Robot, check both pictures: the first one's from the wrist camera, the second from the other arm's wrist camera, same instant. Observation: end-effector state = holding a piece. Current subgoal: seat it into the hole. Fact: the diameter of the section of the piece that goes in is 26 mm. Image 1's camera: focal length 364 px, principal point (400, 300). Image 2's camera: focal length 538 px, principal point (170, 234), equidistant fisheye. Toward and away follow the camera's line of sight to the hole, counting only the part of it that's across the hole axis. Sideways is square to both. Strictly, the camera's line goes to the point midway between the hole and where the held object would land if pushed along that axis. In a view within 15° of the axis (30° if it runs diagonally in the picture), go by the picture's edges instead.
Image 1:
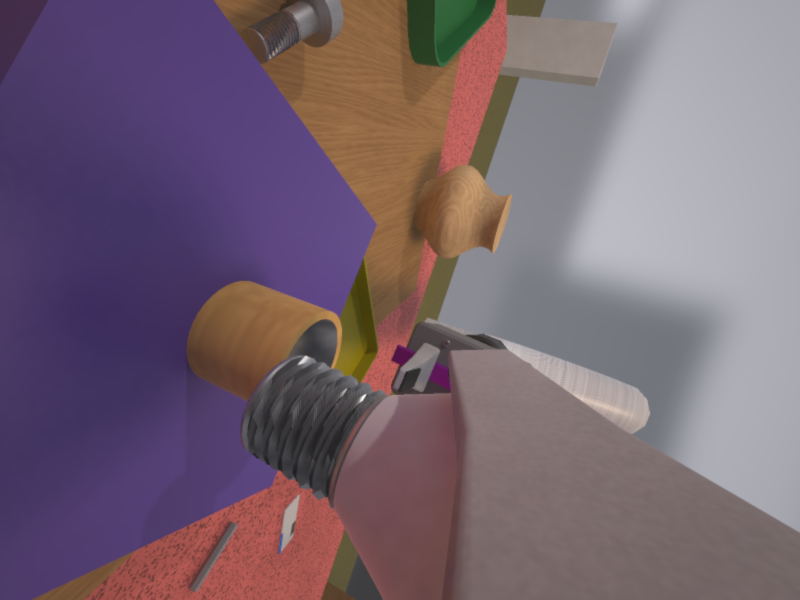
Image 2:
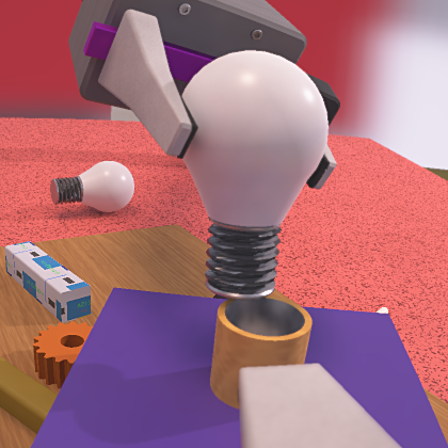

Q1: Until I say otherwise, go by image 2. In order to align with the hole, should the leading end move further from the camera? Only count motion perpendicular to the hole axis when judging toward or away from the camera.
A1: no

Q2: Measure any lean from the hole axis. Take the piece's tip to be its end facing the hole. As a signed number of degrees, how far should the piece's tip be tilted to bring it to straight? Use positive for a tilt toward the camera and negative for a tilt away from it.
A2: -4.1°

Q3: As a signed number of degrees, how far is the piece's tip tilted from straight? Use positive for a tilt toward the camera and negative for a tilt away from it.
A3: +4.1°

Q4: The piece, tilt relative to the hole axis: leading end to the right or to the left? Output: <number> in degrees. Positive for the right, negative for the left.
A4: 1.6
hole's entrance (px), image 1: (311, 364)
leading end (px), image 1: (280, 401)
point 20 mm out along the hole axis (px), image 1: (373, 391)
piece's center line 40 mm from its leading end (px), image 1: (428, 484)
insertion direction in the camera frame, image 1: [-0.90, -0.31, 0.30]
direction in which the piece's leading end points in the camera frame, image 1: [-0.87, -0.31, 0.37]
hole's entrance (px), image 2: (265, 315)
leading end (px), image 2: (239, 287)
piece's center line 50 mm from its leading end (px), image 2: (250, 147)
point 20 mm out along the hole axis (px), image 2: (272, 261)
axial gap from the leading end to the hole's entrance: 3.0 mm
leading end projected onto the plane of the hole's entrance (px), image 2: (238, 294)
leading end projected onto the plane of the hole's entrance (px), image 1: (270, 397)

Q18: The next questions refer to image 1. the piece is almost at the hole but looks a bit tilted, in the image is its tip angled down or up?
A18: its tip is angled up.

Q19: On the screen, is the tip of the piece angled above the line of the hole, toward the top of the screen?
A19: Yes
